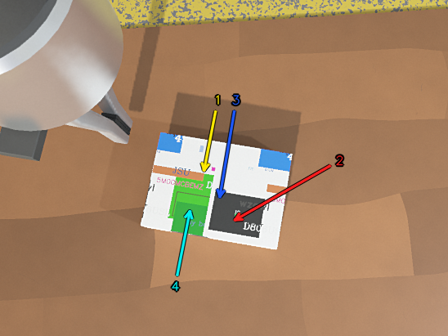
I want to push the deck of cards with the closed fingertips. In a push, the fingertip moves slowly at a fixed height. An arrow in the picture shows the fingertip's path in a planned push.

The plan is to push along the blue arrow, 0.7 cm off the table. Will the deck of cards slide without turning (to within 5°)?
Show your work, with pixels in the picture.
The push goes from [234, 111] to [219, 196].
In the picture, it goes mostly down.
The center of mass is at [218, 191].
The push's line passes through the center of mass.
Pushing down, through the center of mass, slides it with almost no turn.
Answer: Yes
